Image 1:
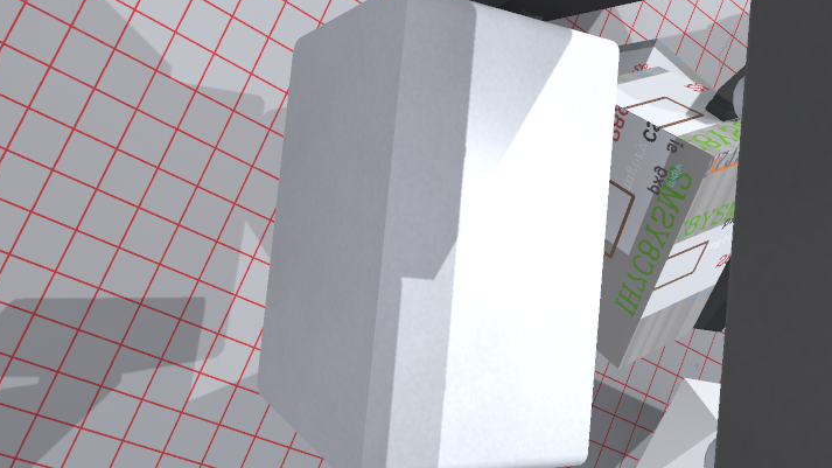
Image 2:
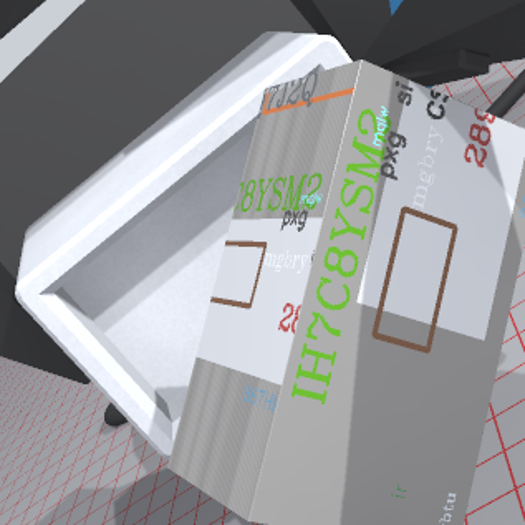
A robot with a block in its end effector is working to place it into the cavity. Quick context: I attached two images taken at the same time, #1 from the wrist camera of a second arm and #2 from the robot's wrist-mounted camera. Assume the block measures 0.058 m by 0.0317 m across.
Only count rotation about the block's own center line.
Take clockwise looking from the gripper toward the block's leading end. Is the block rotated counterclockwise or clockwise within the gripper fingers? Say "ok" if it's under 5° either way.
Clockwise
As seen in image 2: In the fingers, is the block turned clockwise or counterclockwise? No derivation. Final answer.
Clockwise
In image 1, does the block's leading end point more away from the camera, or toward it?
Toward
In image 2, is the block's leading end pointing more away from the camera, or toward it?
Away
